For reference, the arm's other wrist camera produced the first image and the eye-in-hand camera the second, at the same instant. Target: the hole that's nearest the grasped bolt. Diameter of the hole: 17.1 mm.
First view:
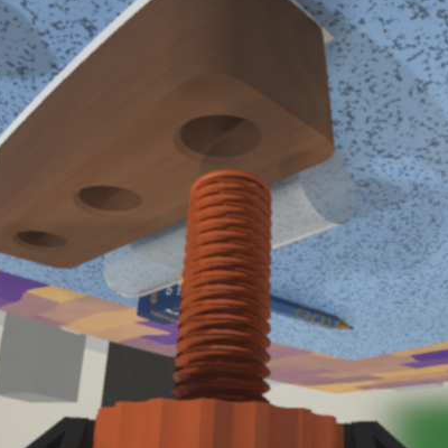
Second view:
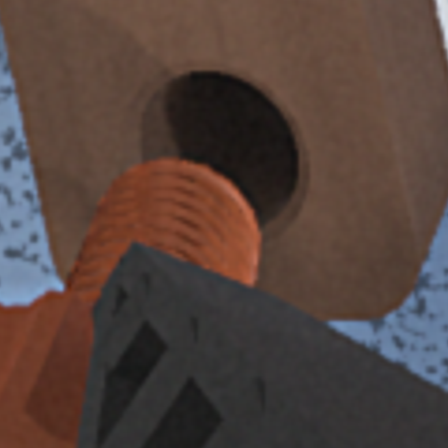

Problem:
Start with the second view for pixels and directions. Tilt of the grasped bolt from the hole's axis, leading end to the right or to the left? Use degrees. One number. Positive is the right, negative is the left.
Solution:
-8.9
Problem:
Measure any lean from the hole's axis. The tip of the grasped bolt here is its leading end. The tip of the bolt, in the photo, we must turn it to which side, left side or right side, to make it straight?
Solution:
right
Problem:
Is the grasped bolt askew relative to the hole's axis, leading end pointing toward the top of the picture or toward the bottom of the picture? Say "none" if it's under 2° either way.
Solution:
up
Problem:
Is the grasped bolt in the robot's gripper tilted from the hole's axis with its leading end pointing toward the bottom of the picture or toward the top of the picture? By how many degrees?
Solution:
3.9° up
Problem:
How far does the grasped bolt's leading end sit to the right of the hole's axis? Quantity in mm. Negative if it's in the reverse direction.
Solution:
0.4
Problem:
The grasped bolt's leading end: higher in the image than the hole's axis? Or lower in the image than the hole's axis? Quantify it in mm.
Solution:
3.0 mm lower
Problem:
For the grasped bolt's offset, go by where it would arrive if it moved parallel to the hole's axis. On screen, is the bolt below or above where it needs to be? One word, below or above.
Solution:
below
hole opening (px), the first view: (220, 142)
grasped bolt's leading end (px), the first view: (231, 192)
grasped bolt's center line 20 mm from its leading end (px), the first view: (226, 285)
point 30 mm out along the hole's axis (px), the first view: (216, 281)
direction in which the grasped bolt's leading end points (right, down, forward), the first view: [0.04, -0.88, 0.48]
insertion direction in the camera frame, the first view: [0.02, -0.95, 0.33]
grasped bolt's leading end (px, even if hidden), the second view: (179, 233)
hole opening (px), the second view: (213, 155)
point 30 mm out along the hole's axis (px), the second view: (111, 278)
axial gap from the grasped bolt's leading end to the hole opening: 12.6 mm
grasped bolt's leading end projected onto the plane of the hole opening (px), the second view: (217, 184)
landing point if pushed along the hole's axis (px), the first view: (232, 137)
